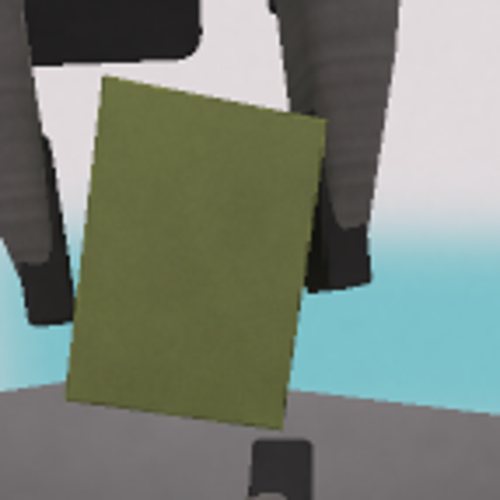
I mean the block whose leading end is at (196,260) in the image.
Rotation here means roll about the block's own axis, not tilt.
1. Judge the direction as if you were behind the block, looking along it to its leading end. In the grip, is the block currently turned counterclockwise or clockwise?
counterclockwise
